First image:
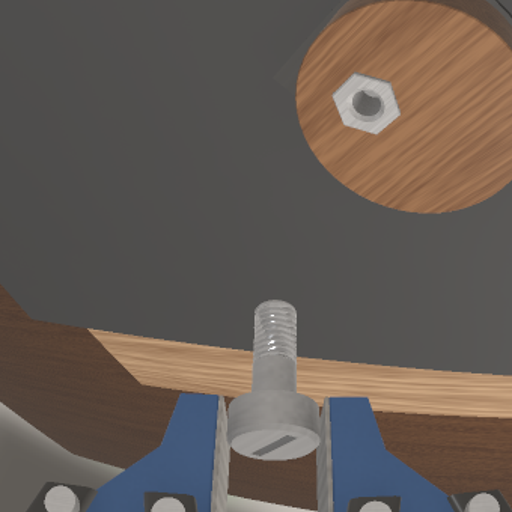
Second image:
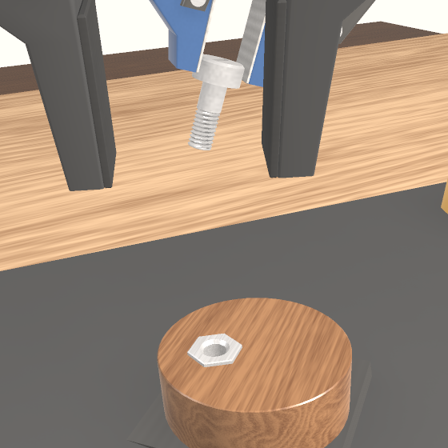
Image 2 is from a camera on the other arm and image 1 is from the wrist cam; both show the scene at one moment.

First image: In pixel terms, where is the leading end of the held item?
(275, 311)
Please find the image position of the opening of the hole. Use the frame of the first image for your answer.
(365, 105)
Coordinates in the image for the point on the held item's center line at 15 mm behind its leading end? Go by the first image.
(274, 380)
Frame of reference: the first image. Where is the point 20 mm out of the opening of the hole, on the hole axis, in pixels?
(350, 139)
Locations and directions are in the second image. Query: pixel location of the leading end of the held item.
(199, 146)
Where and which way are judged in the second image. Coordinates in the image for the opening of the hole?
(214, 347)
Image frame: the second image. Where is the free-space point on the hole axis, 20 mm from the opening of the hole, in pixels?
(211, 303)
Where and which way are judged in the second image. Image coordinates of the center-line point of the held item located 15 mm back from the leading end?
(211, 100)
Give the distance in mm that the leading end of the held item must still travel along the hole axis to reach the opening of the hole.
80.2 mm
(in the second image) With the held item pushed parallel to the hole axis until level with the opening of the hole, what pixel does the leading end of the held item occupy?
(215, 349)
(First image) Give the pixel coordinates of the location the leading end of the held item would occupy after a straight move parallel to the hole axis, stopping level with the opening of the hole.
(366, 108)
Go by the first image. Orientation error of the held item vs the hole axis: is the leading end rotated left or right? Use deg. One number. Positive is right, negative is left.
-18.4
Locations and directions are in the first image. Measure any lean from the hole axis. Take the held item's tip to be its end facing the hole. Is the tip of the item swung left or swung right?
It's swung left.
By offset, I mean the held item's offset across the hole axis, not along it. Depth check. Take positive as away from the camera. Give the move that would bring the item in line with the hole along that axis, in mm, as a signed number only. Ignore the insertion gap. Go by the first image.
-0.9
